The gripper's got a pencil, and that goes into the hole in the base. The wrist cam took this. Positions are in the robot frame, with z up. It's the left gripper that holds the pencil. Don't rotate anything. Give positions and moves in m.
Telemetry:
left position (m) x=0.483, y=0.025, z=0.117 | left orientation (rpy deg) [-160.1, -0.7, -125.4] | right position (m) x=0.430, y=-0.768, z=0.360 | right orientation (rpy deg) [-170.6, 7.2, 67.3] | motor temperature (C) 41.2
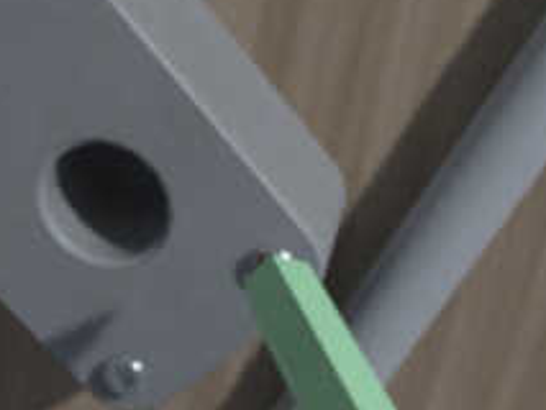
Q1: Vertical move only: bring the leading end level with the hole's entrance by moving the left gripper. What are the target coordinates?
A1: x=0.483, y=0.025, z=0.107
